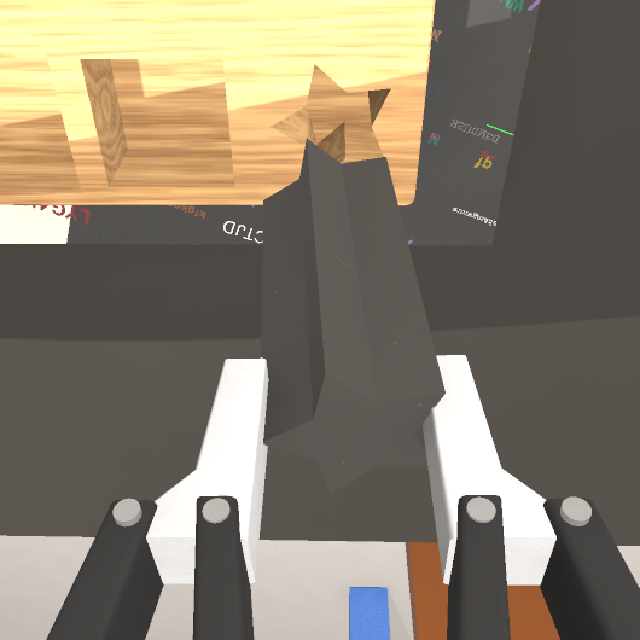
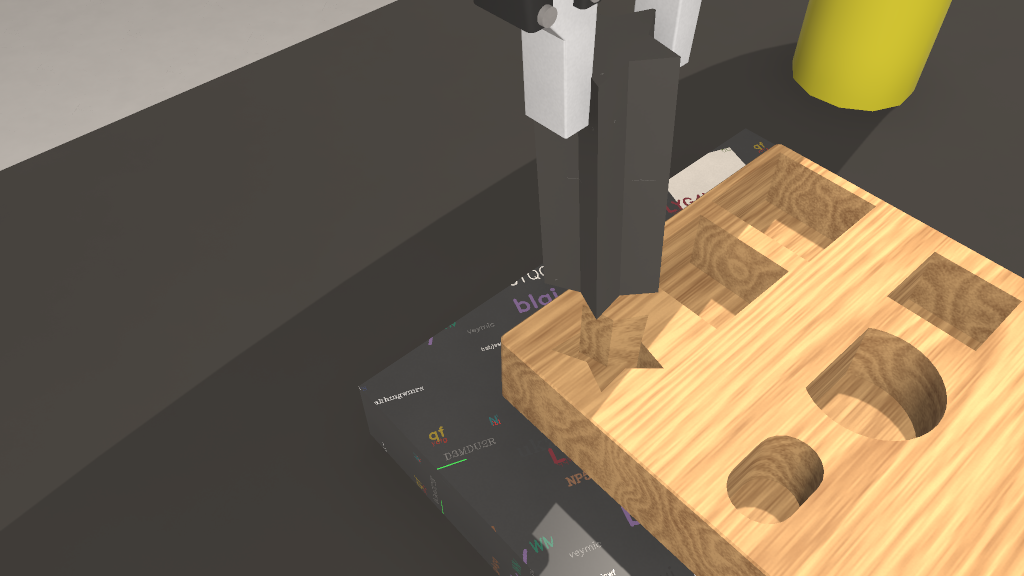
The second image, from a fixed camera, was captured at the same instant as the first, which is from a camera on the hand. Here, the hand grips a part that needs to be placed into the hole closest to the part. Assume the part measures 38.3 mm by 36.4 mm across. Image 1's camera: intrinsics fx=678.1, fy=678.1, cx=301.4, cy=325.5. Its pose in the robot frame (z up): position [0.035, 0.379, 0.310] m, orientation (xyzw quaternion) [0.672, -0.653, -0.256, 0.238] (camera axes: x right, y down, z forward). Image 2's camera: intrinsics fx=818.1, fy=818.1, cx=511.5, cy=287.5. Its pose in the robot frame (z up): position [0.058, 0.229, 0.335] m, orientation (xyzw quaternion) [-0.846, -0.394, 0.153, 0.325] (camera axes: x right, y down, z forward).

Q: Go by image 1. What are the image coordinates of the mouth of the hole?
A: (335, 126)

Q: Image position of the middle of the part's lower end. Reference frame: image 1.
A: (330, 195)

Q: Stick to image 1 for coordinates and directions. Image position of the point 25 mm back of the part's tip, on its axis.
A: (336, 245)

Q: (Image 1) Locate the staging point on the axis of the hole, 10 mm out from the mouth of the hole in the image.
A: (335, 140)

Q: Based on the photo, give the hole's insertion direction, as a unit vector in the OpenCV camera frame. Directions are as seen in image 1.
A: [0.03, -0.65, 0.76]

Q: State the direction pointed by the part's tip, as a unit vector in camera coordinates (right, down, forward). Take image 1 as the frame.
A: [-0.03, -0.68, 0.74]

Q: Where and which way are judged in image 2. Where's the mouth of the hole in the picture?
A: (609, 344)

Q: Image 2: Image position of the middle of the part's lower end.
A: (602, 274)

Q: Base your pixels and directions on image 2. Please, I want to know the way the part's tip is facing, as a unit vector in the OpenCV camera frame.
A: [0.07, 0.65, 0.75]

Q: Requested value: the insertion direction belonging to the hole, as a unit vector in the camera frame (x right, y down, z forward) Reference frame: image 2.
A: [0.00, 0.67, 0.74]

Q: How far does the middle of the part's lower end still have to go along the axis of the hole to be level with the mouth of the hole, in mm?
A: 30.1 mm

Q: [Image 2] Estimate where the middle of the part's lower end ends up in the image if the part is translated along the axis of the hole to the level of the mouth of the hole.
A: (596, 329)

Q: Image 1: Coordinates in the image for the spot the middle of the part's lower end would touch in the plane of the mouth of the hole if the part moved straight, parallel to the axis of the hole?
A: (330, 149)

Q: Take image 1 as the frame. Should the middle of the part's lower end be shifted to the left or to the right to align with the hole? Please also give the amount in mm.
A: right, 1.5 mm

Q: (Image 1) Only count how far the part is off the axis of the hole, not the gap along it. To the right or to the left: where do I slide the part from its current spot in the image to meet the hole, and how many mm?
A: To the right, 1.5 mm

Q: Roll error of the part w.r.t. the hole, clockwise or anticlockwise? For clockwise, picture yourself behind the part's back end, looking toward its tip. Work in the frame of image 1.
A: anticlockwise

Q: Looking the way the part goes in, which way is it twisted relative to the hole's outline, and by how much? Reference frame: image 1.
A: Counterclockwise, 2.1°

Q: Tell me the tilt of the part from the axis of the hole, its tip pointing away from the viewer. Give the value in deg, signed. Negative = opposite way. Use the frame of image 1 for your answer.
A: -1.8

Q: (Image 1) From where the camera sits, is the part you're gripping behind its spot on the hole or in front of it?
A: Behind

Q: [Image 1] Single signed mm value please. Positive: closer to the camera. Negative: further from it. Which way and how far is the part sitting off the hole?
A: -8.0

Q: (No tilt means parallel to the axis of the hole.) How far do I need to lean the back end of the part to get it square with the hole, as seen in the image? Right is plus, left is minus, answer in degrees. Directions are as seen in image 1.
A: -3.8°

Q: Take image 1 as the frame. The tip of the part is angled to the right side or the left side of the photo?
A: It is angled to the left side.

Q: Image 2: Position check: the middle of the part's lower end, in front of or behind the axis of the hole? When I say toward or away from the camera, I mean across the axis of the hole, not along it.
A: behind

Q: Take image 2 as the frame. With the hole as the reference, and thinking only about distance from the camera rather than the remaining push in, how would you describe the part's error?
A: Further from the camera than the target
